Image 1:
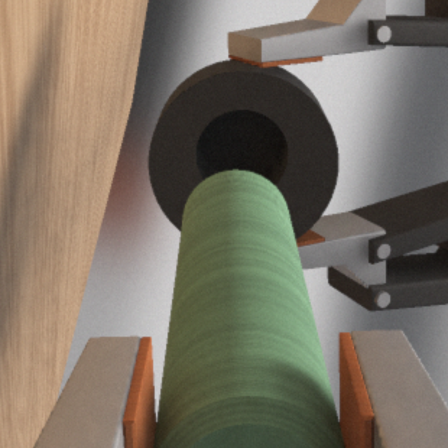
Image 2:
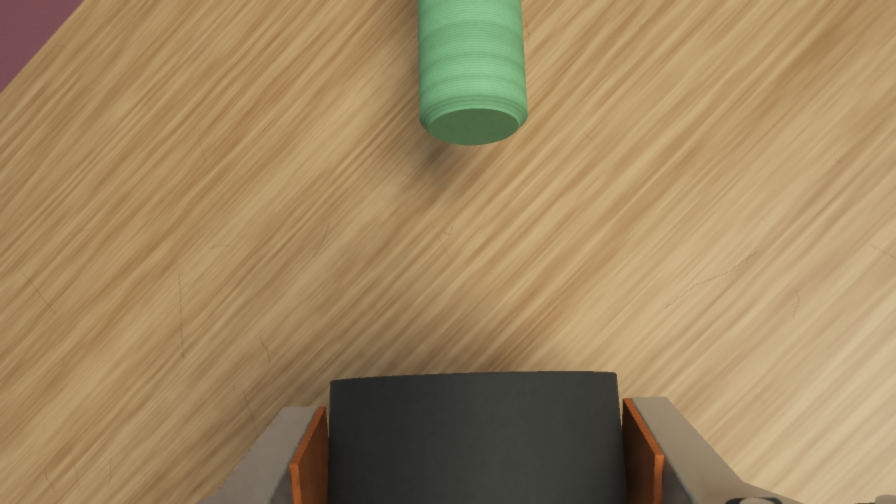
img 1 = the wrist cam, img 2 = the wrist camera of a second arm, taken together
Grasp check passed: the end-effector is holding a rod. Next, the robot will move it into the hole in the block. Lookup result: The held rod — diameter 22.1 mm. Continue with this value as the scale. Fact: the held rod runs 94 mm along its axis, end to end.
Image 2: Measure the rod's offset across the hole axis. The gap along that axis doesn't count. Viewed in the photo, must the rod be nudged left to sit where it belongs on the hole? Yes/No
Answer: No

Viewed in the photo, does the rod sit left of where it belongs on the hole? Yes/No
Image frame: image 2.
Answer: Yes

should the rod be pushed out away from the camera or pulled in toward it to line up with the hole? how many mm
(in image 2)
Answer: pulled in toward the camera, 2.0 mm
